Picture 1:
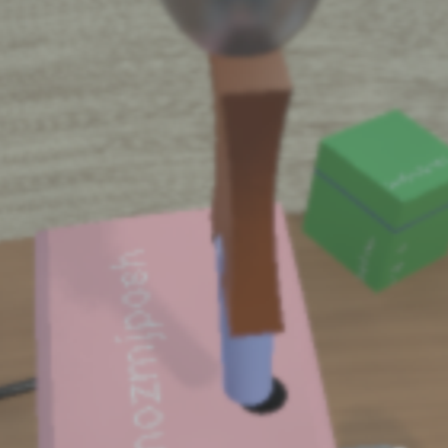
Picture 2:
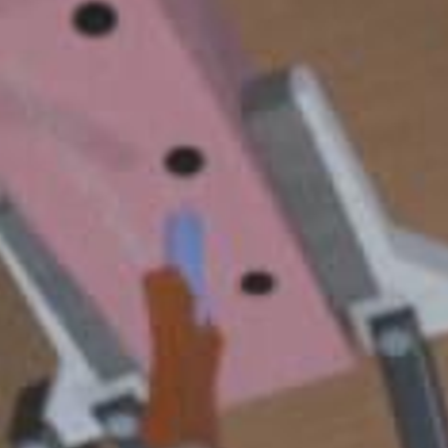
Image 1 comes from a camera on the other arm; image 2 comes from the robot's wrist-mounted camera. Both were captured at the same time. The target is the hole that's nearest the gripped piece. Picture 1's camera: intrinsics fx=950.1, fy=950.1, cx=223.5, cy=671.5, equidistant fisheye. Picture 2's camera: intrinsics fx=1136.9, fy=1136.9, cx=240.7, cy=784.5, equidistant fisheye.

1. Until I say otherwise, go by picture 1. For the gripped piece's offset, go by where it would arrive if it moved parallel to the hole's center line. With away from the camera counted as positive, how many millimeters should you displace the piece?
3.9 mm
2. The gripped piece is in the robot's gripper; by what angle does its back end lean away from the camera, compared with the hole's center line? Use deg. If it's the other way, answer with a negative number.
0
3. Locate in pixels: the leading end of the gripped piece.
(247, 386)
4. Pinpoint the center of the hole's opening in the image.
(261, 394)
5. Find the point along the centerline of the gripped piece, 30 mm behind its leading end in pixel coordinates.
(242, 113)
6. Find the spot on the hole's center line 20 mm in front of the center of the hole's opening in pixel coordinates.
(263, 248)
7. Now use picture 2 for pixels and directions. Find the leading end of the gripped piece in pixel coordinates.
(183, 222)
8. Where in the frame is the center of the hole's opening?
(184, 161)
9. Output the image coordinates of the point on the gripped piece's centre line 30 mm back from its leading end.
(184, 413)
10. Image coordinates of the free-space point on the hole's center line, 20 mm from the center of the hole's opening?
(184, 271)
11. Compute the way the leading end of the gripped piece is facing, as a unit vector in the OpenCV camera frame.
[-0.03, -0.92, 0.38]
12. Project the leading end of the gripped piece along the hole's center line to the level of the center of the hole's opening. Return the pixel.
(183, 189)
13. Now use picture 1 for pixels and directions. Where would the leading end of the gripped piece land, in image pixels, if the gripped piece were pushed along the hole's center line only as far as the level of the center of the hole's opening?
(247, 428)
